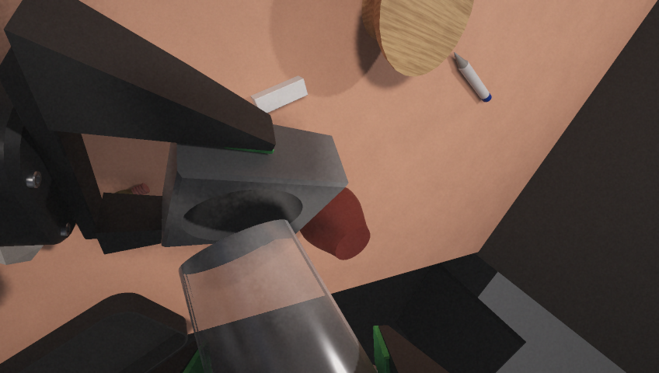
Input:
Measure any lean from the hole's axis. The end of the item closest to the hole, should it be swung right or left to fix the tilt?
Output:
It should be swung right.

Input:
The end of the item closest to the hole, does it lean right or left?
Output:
It leans left.

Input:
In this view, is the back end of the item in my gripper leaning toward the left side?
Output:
No

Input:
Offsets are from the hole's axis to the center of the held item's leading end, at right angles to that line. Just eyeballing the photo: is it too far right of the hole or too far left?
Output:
It's too far left.

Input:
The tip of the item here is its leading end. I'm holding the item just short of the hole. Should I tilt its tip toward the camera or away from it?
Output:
Away from the camera.

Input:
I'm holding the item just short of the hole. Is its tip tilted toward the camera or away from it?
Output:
Toward the camera.

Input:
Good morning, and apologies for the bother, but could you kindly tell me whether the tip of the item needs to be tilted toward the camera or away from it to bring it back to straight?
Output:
Away
